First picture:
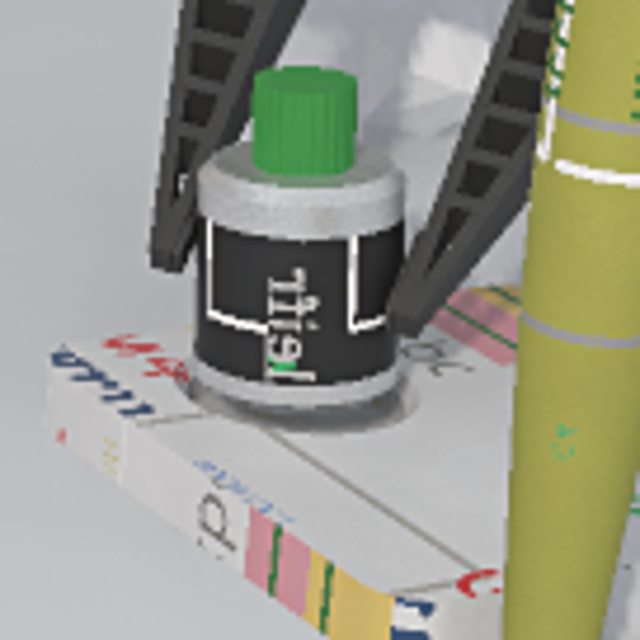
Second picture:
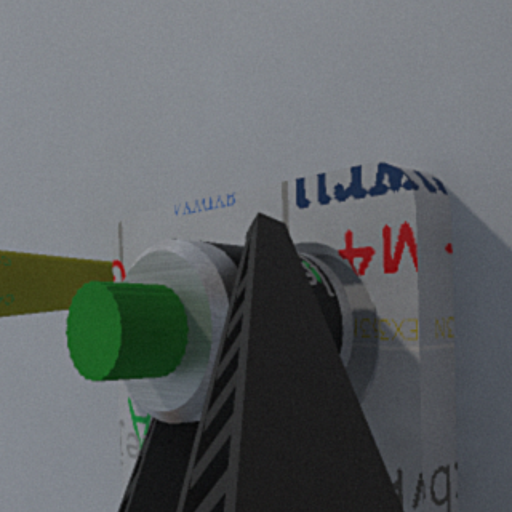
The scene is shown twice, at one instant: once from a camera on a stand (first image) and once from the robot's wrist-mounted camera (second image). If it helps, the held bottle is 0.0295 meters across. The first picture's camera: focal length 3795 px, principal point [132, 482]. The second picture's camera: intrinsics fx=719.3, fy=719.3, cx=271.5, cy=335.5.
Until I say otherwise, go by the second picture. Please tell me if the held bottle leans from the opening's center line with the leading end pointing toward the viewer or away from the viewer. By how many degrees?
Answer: 3° away

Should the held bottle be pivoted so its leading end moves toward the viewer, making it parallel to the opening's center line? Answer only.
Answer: Yes

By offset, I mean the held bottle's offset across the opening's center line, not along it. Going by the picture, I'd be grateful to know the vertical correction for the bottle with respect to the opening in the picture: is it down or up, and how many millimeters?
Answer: Down, 1.2 mm

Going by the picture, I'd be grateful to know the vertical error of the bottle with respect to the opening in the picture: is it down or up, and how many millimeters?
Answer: Up, 1.2 mm

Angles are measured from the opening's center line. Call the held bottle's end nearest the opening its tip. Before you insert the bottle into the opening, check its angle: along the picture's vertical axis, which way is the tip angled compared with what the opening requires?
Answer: Down

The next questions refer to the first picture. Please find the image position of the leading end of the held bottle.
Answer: [295, 383]

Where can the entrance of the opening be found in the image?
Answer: [297, 386]

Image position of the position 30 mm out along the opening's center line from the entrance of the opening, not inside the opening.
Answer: [318, 190]

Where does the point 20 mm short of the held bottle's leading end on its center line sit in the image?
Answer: [300, 251]

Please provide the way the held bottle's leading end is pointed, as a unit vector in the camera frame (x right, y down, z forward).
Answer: [-0.02, 0.93, 0.37]

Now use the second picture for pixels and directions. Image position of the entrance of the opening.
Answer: [306, 336]

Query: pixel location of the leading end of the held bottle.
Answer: [298, 330]

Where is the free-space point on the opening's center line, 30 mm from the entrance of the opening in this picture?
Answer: [177, 345]

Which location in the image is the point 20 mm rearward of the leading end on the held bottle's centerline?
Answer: [220, 330]

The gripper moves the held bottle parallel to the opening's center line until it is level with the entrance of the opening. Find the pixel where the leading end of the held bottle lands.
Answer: [301, 330]

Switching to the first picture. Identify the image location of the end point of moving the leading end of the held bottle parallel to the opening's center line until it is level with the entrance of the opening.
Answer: [294, 390]

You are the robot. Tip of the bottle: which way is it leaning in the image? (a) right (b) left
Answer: a

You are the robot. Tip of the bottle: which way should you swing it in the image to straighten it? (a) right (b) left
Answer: b

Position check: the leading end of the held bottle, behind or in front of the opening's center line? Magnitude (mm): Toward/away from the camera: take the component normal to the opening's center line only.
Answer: 1.5 mm in front
